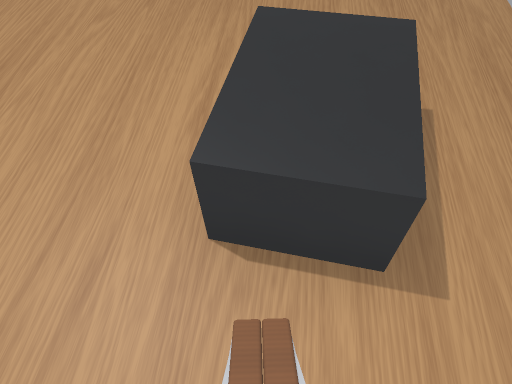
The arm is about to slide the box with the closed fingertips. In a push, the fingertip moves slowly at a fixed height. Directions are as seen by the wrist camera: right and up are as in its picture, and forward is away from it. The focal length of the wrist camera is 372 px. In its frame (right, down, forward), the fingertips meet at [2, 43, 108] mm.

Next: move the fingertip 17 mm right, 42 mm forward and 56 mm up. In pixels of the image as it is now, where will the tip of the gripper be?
[303, 159]

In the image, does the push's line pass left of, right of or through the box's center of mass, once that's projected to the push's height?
Through it

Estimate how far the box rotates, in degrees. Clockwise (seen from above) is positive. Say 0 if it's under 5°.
0

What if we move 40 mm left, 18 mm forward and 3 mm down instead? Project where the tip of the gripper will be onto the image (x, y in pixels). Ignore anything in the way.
[142, 328]

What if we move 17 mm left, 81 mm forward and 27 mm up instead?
[226, 223]

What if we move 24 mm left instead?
[177, 341]
